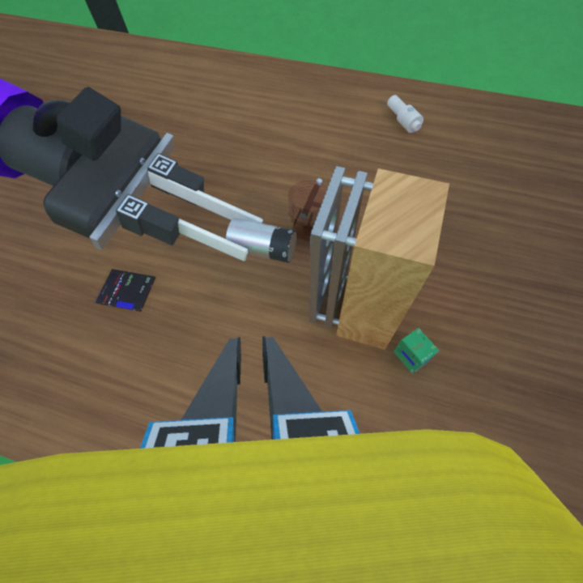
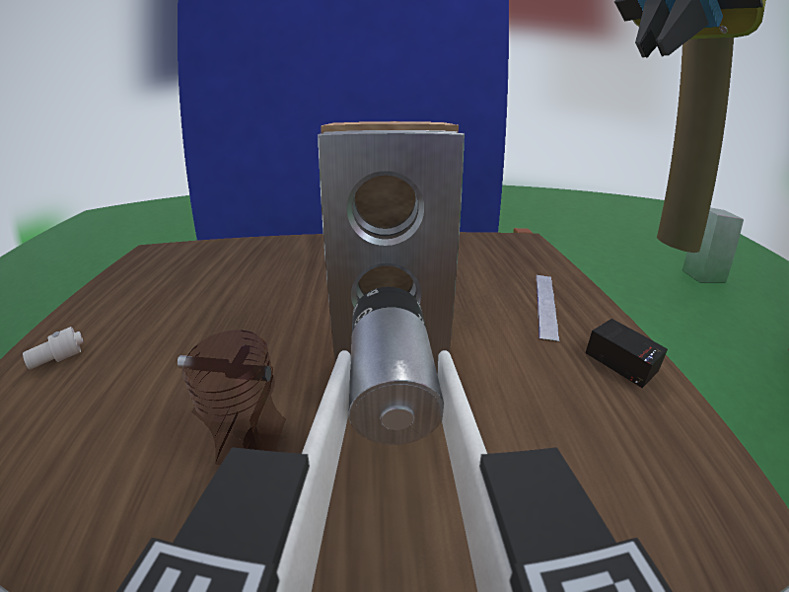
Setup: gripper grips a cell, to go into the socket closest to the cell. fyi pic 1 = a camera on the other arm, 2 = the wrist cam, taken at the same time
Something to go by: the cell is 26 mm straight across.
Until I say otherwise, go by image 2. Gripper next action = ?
Swing the cell's rear end 2.0° to the left, pivoting on its tip. Move the cell 0.32 cm away from the viewer. Then slide it straight in.
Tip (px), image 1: (292, 246)
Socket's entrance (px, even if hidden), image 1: (321, 256)
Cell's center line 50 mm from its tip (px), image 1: (232, 234)
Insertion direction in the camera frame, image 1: [0.95, 0.26, -0.17]
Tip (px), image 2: (387, 317)
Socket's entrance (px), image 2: (386, 295)
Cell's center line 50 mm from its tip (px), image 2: (397, 416)
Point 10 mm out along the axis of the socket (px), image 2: (386, 307)
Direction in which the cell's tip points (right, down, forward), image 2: [-0.07, -0.49, 0.87]
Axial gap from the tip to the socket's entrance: 2.33 cm
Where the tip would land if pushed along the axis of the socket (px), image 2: (386, 289)
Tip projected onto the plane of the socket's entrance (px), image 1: (321, 254)

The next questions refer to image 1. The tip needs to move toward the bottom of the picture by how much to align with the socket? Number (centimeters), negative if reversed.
0.16

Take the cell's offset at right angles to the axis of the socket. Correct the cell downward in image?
Yes
